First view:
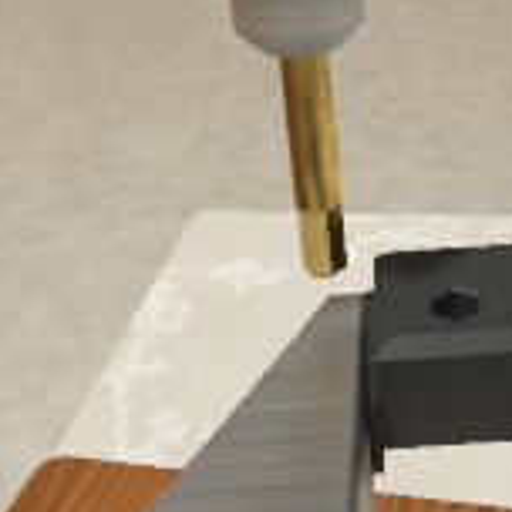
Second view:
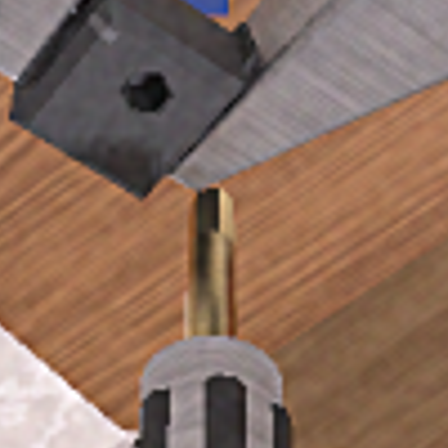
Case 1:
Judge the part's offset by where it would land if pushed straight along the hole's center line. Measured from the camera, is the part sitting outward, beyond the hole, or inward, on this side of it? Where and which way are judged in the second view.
Outward
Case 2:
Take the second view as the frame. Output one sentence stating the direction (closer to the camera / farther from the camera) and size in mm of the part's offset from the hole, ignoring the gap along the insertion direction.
The part is 16.9 mm farther from the camera.
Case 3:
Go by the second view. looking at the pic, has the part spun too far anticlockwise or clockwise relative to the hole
anticlockwise
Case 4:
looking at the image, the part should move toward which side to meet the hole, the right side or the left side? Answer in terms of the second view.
the left side
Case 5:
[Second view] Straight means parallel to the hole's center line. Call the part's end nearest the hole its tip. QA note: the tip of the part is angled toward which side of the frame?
Right
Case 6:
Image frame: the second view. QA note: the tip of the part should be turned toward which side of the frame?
Left
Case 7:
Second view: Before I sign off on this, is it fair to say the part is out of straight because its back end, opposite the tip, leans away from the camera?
Yes
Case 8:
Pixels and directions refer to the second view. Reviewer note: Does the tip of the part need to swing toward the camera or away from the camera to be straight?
The tip needs to swing 4° away from the camera.
